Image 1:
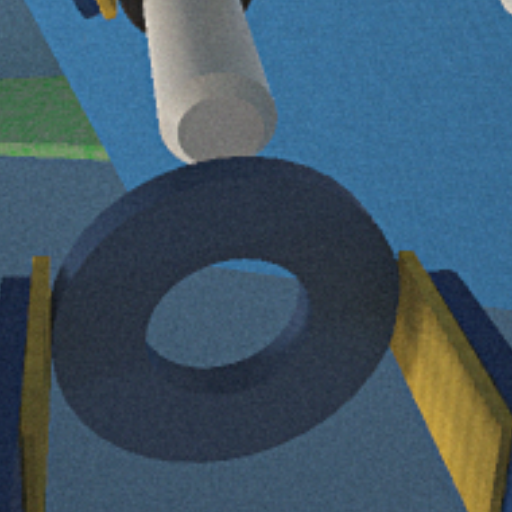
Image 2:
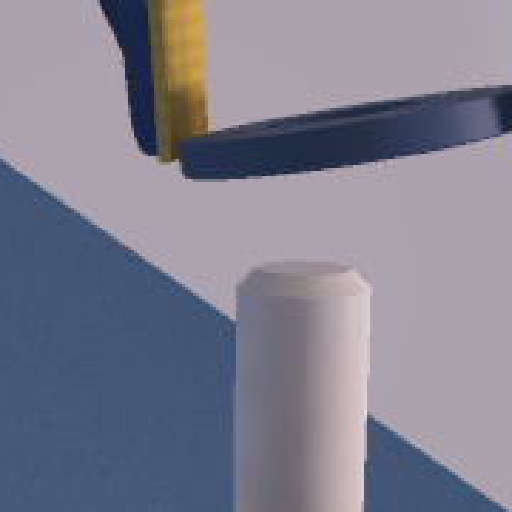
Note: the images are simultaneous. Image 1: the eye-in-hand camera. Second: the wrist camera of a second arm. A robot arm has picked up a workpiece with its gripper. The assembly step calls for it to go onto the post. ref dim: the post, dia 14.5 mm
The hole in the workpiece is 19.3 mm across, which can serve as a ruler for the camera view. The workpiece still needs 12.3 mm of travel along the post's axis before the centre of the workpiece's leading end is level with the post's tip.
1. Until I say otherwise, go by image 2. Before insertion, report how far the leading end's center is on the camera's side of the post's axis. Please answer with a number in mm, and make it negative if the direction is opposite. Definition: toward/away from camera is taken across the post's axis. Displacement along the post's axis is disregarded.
-14.7

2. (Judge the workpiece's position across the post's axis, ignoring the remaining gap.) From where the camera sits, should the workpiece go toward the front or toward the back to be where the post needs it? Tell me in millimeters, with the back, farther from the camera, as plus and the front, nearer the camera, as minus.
-14.7 mm

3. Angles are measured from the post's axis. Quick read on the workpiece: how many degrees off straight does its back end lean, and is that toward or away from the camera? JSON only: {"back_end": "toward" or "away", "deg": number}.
{"back_end": "toward", "deg": 3.0}

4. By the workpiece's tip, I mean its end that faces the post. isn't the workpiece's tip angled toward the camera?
no

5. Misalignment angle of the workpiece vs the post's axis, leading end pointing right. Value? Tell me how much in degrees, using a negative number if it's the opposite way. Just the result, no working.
9.1

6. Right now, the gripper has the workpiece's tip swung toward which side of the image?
Right

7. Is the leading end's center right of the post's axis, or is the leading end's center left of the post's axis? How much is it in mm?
right, 4.7 mm

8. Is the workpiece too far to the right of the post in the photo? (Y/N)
Y

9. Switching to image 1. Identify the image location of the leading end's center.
(219, 303)

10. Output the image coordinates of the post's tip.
(220, 131)

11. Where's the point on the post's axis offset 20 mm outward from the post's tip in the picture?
(248, 251)

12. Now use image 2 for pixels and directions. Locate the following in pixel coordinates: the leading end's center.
(347, 149)

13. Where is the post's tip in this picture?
(303, 267)

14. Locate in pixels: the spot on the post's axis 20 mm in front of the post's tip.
(307, 79)

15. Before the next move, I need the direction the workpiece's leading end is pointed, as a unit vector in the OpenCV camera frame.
[0.17, 0.97, 0.19]

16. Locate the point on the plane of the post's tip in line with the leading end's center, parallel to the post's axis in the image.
(344, 250)

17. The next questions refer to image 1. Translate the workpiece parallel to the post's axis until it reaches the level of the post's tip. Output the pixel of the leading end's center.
(206, 229)
